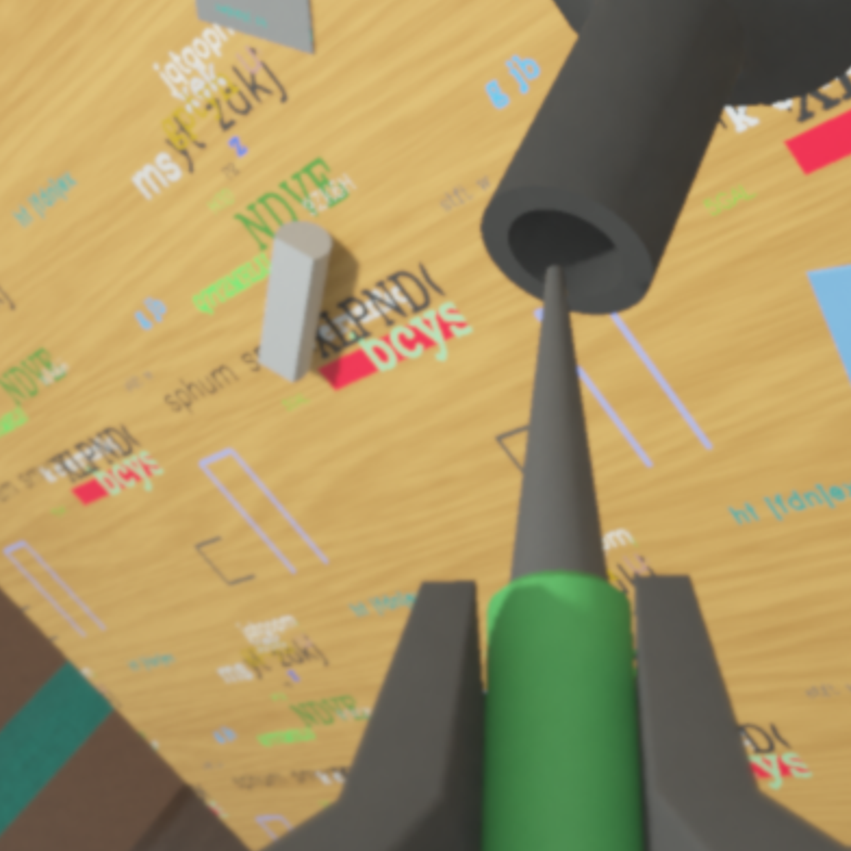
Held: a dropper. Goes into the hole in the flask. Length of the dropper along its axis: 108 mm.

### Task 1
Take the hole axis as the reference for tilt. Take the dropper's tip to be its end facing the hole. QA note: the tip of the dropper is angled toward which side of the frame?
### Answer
Left
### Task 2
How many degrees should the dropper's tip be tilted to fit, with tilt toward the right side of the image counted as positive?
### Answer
20°
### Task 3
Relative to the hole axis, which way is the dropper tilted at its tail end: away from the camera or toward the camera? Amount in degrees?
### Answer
7° toward
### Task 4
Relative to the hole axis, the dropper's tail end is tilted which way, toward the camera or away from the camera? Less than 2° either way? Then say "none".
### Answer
Toward
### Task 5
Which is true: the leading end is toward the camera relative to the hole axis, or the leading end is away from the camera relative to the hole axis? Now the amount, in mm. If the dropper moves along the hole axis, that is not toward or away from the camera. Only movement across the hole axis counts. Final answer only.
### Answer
4 mm toward
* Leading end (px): (555, 271)
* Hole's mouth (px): (565, 253)
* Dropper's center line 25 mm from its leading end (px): (558, 477)
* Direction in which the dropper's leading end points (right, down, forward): [-0.01, -0.80, 0.60]
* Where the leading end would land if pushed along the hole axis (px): (574, 232)
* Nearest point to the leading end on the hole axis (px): (546, 292)
